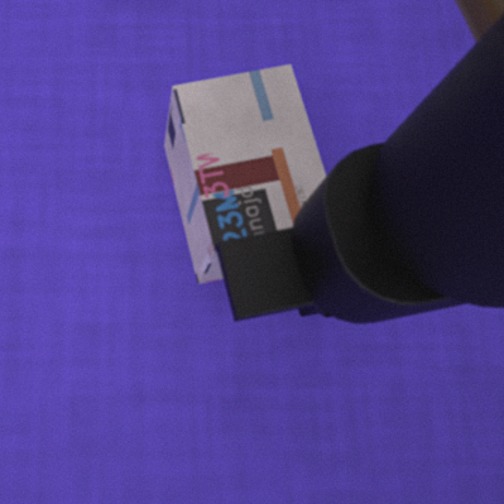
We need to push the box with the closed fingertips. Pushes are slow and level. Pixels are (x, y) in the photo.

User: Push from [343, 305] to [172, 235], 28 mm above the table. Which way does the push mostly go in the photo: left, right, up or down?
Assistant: left

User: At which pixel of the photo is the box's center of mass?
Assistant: [241, 180]

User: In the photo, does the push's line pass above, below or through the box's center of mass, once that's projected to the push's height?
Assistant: Below it

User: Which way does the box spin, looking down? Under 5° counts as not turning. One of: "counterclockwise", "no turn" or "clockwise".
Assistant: clockwise
